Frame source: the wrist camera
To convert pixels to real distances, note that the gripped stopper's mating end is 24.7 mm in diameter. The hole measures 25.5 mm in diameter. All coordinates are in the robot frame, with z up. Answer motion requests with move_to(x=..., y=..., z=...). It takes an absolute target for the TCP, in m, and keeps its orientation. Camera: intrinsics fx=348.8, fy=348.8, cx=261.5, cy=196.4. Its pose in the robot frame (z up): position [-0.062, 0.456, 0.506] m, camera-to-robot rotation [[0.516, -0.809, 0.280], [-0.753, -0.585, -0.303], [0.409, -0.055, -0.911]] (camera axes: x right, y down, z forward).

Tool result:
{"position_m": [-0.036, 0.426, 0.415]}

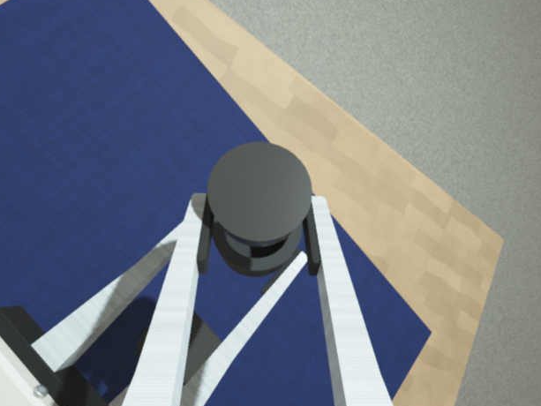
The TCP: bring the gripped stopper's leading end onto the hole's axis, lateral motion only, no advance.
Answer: move_to(x=-0.034, y=0.427, z=0.415)
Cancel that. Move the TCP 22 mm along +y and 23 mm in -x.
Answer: move_to(x=-0.059, y=0.448, z=0.415)
